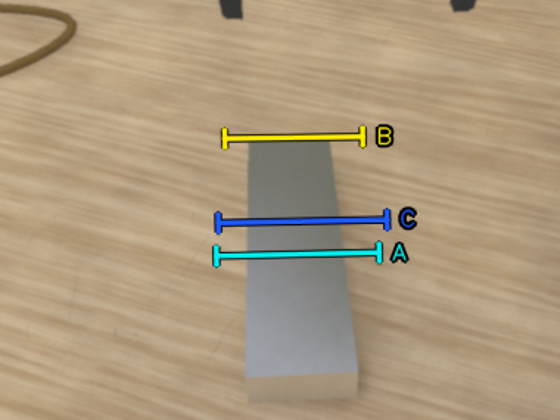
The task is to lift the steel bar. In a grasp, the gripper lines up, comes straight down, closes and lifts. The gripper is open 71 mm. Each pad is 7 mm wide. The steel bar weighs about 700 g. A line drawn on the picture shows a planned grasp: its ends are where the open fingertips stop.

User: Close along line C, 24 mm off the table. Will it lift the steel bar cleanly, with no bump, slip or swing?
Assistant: No
